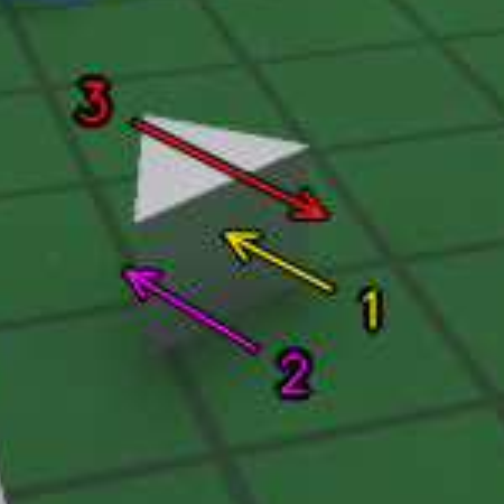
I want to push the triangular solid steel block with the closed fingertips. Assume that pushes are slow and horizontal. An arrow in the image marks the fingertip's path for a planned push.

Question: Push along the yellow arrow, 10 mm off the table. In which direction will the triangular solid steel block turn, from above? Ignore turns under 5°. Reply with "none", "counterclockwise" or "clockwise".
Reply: counterclockwise

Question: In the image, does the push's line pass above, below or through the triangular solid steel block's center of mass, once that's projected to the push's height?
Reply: Above it

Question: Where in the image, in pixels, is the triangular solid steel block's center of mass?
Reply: (198, 226)

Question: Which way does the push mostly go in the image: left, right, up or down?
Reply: left

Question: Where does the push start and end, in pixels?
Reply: From (331, 289) to (228, 234)
